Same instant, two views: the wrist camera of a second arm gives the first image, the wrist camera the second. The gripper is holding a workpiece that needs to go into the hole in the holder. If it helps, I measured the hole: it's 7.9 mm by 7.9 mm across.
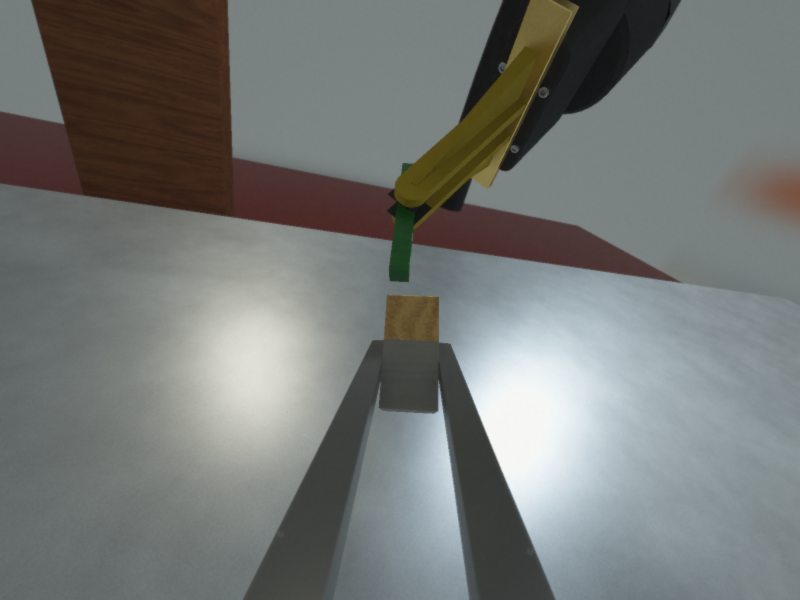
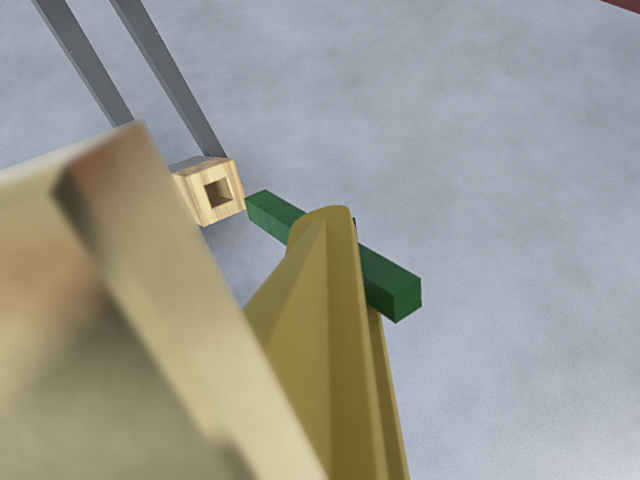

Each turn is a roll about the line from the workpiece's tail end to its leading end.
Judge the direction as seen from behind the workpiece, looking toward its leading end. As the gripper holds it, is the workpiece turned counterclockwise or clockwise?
clockwise

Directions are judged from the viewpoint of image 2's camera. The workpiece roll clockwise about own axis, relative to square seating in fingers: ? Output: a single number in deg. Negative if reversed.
6
